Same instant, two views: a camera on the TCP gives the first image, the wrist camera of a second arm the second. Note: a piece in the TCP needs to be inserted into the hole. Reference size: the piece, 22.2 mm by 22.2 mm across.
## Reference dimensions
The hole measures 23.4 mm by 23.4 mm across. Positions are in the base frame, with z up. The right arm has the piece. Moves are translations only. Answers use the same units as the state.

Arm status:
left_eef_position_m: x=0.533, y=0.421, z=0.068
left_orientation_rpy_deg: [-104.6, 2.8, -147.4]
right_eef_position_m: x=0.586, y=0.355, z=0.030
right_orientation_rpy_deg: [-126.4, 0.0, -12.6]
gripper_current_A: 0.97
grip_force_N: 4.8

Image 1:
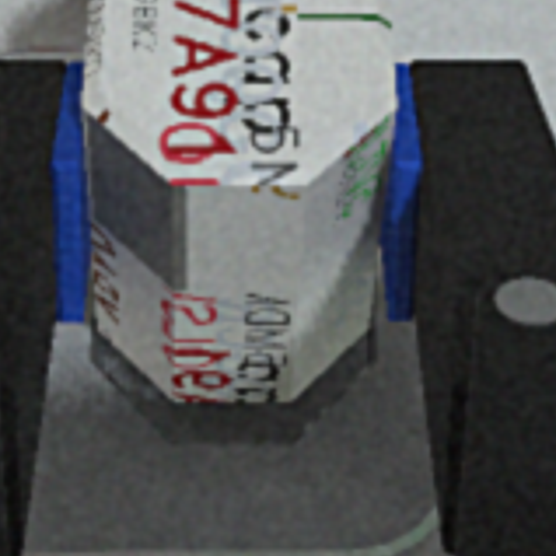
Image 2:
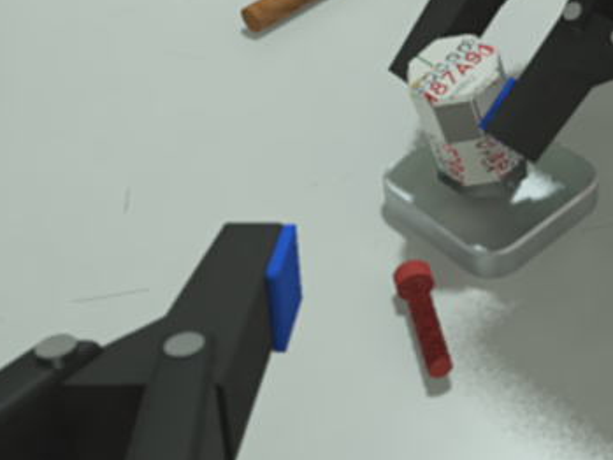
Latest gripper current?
0.97 A

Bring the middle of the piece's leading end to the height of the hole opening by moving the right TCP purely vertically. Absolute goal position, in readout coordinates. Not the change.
x=0.586, y=0.355, z=0.026

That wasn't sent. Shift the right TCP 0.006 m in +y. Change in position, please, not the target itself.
x=0.000, y=0.006, z=0.000
